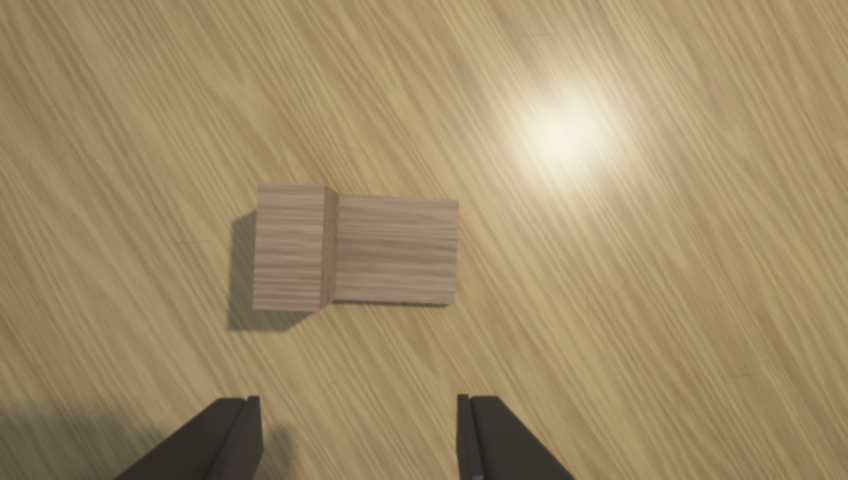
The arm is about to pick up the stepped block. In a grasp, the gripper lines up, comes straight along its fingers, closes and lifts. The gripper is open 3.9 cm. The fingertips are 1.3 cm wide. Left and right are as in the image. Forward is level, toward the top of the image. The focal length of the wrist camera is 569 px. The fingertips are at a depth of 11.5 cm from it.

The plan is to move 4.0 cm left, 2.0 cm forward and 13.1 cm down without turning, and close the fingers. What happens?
It's held firmly, and lifts cleanly.

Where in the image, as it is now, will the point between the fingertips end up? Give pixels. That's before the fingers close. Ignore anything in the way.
(293, 278)

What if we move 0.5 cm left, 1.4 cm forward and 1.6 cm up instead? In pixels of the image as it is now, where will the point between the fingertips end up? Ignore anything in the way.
(325, 373)
